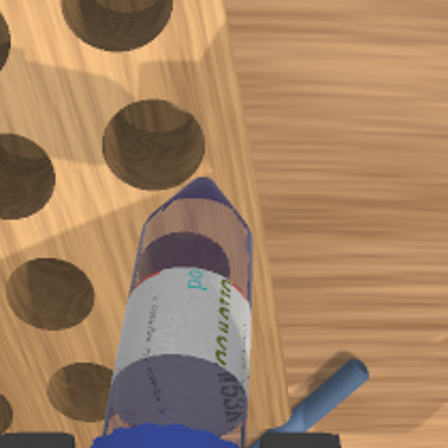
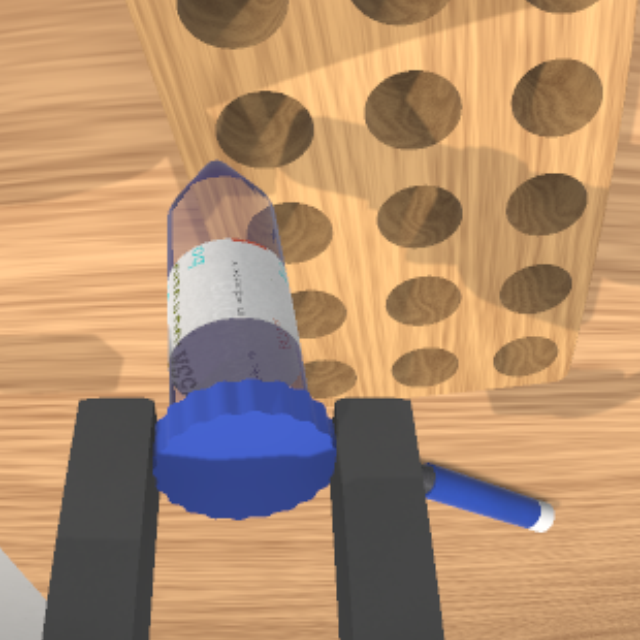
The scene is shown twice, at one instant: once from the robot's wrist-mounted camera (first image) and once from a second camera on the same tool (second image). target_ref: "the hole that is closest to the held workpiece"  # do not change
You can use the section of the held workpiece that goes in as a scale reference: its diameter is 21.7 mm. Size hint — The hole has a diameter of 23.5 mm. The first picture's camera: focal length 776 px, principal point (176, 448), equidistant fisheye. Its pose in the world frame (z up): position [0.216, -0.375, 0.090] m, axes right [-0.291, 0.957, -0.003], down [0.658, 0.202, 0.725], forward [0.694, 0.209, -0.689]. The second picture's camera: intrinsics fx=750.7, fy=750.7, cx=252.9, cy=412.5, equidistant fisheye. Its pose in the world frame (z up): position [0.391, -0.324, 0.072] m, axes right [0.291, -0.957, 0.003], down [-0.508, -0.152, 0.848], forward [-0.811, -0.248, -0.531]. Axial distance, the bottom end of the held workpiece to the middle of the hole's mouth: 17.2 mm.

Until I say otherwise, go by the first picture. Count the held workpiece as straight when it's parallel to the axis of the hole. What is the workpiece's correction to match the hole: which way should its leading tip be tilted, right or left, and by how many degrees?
Left, 5 degrees
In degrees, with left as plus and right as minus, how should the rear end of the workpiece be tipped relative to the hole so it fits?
-5°
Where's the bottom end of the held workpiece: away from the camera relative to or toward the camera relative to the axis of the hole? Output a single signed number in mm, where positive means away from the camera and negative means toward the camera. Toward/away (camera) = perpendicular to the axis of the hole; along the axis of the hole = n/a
2
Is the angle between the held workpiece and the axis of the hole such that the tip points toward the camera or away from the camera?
Toward
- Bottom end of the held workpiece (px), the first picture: (203, 187)
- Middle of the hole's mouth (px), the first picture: (153, 146)
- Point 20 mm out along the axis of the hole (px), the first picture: (150, 185)
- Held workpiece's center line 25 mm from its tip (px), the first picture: (194, 261)
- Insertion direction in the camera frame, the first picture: [0.00, -0.73, 0.69]
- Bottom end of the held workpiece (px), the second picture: (216, 170)
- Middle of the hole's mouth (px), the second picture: (264, 131)
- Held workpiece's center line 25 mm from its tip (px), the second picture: (222, 238)
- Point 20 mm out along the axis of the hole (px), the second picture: (266, 185)
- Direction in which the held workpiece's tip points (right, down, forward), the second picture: [-0.09, -0.77, 0.63]
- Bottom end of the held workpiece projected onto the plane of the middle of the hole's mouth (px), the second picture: (218, 125)
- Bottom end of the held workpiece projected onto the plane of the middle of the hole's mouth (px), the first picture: (201, 153)
